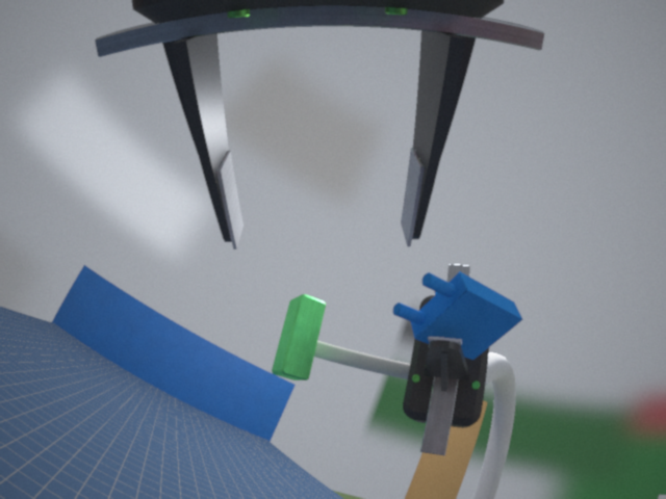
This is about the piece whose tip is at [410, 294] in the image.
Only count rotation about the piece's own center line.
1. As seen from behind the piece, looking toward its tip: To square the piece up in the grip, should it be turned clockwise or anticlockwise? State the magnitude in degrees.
Anticlockwise, 29°

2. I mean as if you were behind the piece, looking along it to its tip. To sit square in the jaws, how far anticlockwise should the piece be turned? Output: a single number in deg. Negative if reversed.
29

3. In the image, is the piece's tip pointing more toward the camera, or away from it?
Toward

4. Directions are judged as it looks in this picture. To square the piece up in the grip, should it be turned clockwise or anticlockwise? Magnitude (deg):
Clockwise, 29°

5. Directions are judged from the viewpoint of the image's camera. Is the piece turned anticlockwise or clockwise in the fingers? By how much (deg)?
Anticlockwise, 29°
